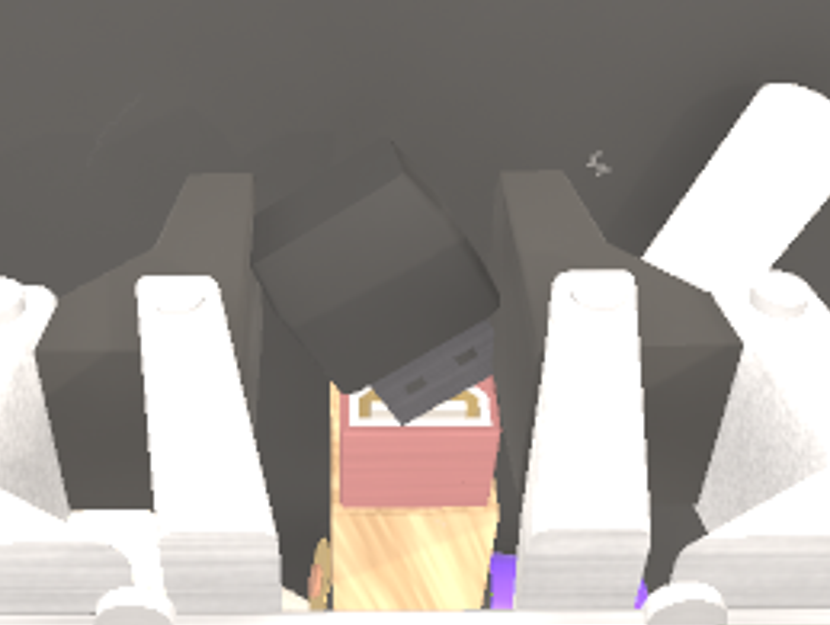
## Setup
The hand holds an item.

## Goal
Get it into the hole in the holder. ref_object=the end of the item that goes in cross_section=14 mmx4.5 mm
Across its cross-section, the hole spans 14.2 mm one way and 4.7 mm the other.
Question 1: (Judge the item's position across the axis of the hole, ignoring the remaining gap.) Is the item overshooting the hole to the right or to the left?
right

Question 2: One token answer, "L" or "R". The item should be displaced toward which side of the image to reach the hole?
L

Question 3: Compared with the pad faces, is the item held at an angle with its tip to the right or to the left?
right

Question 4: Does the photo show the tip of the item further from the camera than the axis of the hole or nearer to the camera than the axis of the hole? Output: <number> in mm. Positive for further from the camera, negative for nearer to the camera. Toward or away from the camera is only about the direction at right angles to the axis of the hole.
-4

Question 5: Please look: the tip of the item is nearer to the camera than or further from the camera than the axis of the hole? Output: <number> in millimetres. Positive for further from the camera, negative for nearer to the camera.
-4

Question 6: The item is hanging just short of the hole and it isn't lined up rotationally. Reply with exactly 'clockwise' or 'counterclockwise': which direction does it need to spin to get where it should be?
clockwise

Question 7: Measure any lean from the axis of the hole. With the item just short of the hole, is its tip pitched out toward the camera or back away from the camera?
Out toward the camera

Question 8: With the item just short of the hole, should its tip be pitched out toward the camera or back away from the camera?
Back away from the camera

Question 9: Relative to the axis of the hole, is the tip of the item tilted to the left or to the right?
right

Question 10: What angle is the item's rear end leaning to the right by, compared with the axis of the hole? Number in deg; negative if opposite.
-31.0
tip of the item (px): (453,382)
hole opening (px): (418,401)
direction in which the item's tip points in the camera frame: [0.51, 0.69, 0.51]
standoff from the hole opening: 10 mm
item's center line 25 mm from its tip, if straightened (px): (473,217)
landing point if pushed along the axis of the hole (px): (447,434)
